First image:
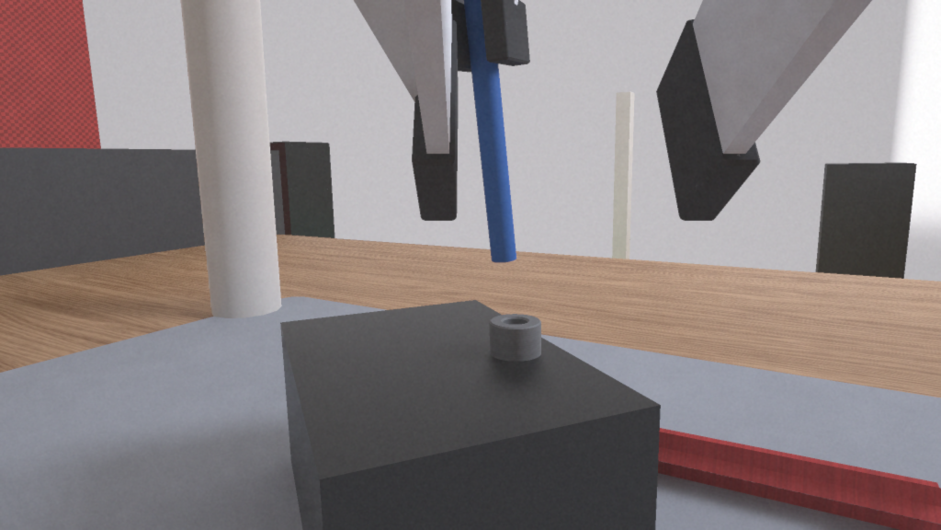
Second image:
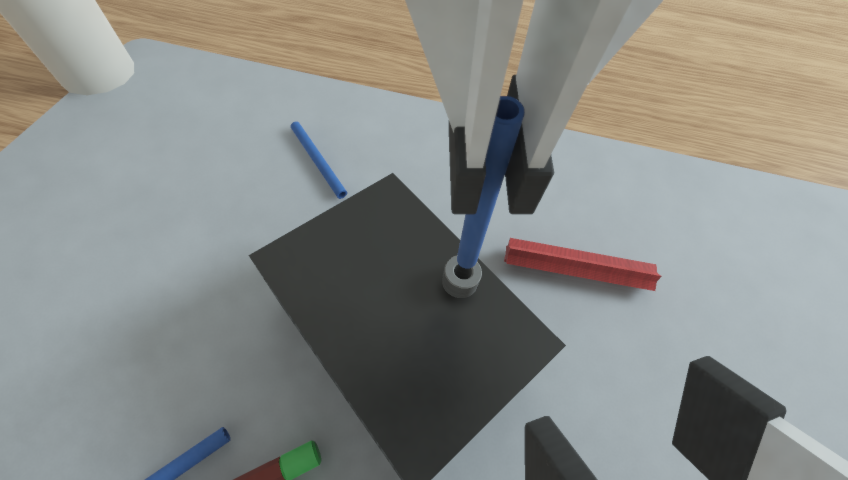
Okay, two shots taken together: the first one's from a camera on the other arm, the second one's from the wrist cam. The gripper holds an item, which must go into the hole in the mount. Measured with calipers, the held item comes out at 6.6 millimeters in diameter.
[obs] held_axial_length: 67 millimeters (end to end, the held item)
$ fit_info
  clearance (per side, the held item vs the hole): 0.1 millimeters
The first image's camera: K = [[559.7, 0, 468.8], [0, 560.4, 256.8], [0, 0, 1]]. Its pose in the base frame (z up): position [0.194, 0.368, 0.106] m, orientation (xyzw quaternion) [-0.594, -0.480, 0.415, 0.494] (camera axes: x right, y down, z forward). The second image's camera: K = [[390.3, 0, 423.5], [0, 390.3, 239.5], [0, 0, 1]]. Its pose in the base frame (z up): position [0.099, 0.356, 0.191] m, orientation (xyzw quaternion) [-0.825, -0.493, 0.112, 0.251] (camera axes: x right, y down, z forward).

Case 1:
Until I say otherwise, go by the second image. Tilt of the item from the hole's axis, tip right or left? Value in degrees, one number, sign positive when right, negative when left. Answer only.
1

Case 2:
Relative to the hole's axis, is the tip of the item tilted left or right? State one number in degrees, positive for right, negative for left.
1

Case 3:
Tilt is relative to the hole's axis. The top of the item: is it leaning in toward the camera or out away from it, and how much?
In toward the camera, 7 degrees

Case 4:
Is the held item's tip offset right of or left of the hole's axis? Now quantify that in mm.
0.1 mm left

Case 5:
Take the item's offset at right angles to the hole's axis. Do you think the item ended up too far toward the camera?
Yes

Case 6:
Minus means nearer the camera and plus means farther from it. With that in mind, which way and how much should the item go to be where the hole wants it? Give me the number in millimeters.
+5.2 mm
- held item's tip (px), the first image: (504, 259)
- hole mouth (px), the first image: (515, 320)
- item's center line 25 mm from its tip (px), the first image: (494, 162)
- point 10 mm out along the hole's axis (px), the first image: (515, 284)
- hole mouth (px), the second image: (463, 270)
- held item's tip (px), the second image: (466, 259)
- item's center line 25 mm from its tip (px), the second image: (476, 223)
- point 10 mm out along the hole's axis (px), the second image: (467, 257)
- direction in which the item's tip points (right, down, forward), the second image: [0.00, 0.43, 0.90]
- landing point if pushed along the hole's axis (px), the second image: (459, 282)
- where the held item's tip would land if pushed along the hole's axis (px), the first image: (504, 324)
